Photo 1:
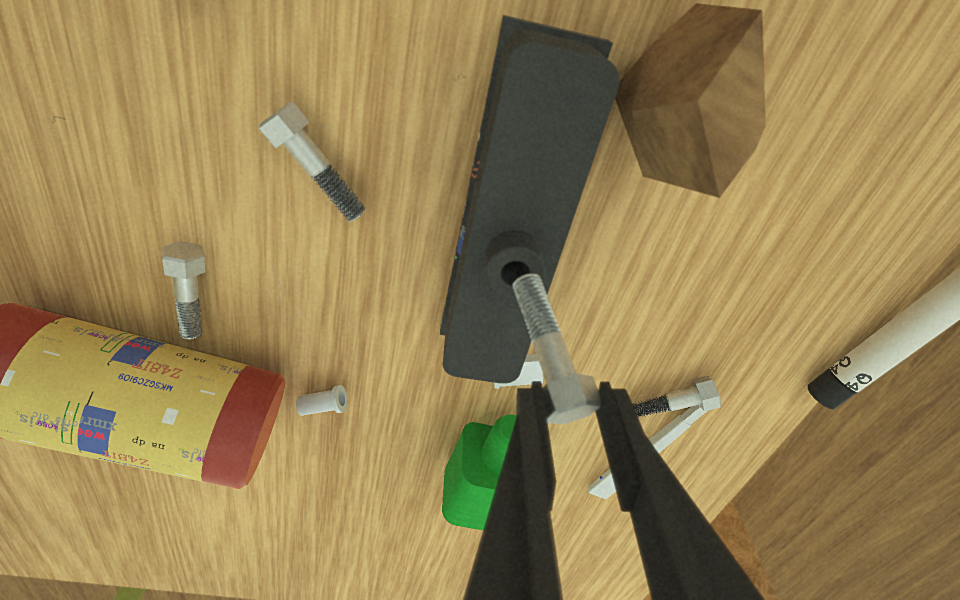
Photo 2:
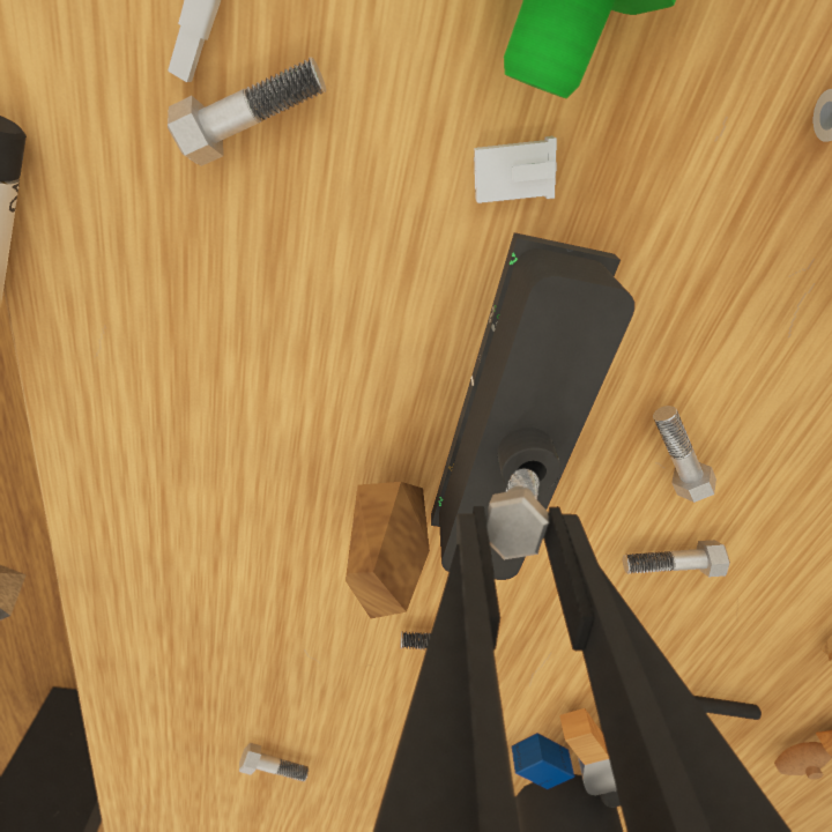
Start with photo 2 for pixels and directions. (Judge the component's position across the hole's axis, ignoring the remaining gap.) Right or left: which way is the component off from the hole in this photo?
It's off to the left.
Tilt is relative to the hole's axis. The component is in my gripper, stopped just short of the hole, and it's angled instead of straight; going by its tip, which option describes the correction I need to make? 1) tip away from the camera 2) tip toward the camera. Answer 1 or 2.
2
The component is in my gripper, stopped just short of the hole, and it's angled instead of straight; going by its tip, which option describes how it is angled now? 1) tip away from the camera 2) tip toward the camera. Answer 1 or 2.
1
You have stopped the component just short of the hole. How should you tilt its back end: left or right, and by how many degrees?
Right, 6.6°
